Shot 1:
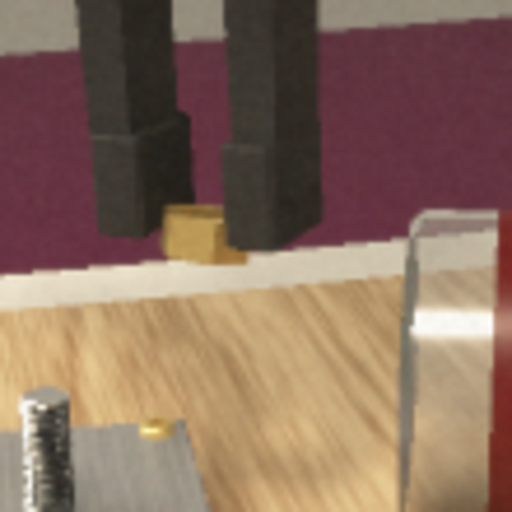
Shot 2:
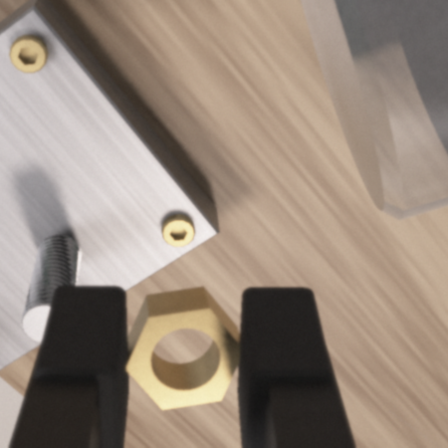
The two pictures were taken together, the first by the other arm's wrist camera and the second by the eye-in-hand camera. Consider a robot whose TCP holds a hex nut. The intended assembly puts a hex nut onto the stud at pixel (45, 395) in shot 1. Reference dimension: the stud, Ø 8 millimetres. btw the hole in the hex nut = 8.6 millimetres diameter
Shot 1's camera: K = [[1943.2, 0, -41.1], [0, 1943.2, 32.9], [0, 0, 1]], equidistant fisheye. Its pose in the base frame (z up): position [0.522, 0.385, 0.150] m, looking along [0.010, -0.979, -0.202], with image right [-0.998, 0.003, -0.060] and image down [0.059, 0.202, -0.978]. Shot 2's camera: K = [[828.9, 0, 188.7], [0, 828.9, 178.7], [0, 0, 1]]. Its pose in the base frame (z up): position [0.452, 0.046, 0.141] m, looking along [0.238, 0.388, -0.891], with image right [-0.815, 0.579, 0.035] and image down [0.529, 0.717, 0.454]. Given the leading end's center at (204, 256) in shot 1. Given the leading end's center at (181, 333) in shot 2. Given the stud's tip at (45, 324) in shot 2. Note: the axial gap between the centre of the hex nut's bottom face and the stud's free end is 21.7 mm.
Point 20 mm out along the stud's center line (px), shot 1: (38, 275)
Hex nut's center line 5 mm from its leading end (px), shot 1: (207, 224)
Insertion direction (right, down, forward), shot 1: [0.06, 0.98, 0.20]
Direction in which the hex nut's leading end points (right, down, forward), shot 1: [-0.09, 0.99, 0.10]
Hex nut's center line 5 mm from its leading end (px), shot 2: (184, 352)
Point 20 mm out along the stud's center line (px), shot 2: (28, 412)
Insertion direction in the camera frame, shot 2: [-0.03, -0.45, 0.89]
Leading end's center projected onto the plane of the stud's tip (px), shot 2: (177, 246)
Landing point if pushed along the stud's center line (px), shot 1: (207, 386)
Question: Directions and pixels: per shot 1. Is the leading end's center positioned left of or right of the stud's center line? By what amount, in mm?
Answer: Right, 25.6 mm
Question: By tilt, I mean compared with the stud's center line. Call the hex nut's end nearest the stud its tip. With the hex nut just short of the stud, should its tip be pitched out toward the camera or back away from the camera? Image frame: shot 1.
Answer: Back away from the camera
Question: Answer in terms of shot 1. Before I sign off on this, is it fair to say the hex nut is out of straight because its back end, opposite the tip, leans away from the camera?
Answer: Yes
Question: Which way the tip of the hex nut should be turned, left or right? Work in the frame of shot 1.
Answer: It should be turned to the right.
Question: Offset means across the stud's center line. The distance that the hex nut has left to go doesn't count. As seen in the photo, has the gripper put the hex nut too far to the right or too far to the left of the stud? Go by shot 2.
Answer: It has put it too far to the right.
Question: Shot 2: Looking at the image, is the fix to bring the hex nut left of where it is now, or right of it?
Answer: The fix is to bring it left.
